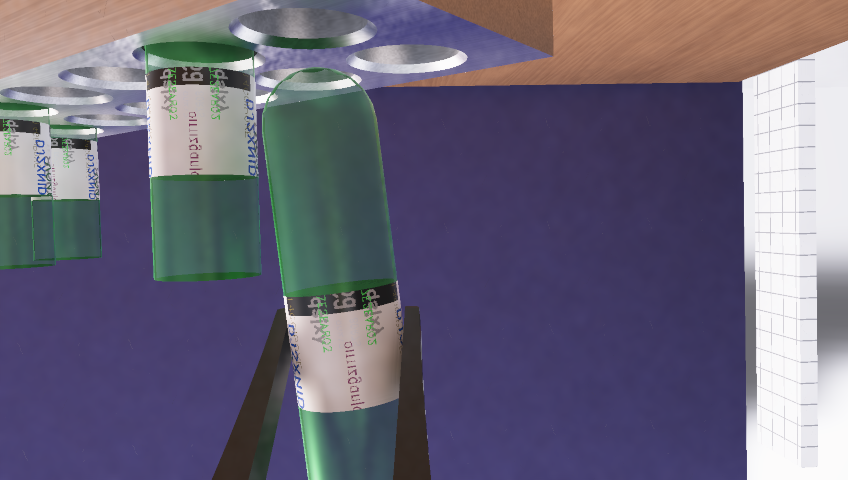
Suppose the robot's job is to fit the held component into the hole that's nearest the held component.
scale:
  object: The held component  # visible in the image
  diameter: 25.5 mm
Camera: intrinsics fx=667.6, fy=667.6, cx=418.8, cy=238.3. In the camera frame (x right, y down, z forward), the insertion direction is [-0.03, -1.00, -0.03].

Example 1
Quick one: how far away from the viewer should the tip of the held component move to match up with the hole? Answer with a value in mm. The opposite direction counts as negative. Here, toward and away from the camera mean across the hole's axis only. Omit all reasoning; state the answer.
-5.3
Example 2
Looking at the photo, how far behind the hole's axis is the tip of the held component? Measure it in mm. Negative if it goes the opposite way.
+5.3
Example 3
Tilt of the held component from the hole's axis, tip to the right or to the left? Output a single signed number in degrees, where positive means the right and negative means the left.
-6
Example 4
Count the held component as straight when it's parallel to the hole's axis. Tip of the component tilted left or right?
Left
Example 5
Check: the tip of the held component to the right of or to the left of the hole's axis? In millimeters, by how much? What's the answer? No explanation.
Right, 1.6 mm
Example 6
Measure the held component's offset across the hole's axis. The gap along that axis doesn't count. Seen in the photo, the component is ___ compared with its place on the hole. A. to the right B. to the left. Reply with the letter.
A
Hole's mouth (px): [304, 30]
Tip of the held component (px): [312, 69]
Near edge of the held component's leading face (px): [312, 67]
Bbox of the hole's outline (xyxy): [238, 11, 367, 47]
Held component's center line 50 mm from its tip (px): [341, 292]
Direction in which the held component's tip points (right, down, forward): [-0.13, -0.99, -0.03]
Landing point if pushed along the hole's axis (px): [311, 37]
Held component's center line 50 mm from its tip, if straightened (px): [319, 293]
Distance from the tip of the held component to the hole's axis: 5.5 mm
